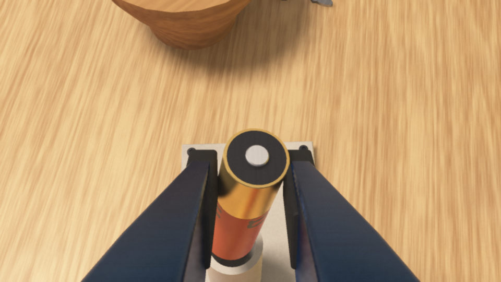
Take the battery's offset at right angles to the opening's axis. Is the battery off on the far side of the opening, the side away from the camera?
No

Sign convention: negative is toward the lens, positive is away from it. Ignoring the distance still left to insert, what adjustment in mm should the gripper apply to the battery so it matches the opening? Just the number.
4

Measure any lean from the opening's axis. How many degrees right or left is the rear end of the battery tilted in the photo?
8° right.
